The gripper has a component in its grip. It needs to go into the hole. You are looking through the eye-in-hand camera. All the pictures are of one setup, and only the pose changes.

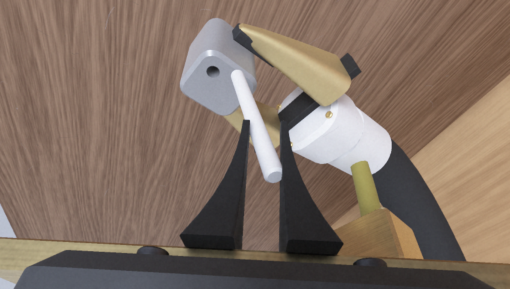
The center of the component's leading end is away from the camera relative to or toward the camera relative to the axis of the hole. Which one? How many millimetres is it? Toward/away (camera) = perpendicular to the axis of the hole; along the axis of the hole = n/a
2.8 mm toward
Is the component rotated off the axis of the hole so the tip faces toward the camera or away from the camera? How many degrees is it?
8° away

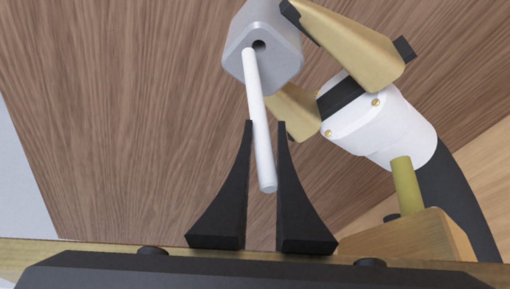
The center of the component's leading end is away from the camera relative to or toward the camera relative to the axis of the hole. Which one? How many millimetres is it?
1.6 mm away
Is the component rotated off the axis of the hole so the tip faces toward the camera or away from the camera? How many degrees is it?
4° toward

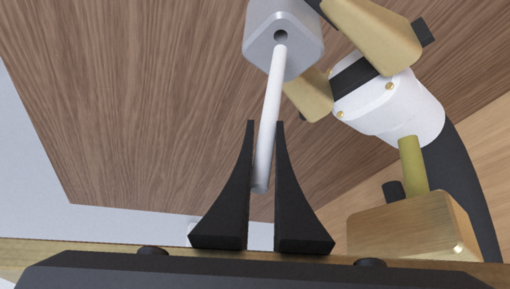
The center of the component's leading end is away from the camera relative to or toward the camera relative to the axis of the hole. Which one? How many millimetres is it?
1.4 mm away

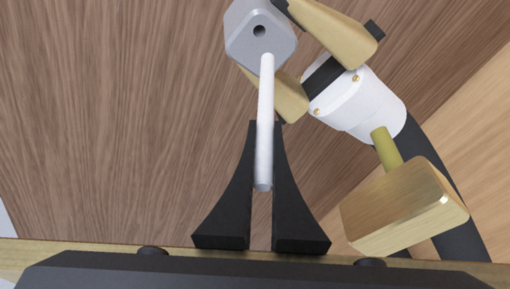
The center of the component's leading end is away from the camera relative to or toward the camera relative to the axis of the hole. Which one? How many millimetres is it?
1.7 mm away
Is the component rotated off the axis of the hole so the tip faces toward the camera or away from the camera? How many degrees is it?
1° toward

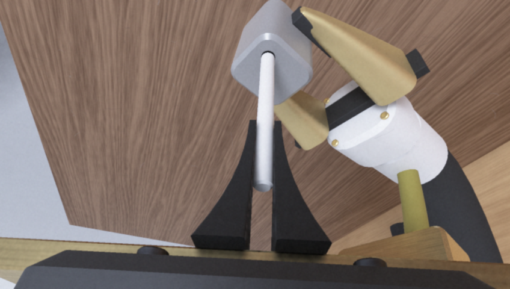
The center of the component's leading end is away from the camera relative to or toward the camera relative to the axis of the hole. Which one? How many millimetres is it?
0.1 mm away
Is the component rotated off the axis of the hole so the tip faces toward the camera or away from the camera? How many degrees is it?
1° toward
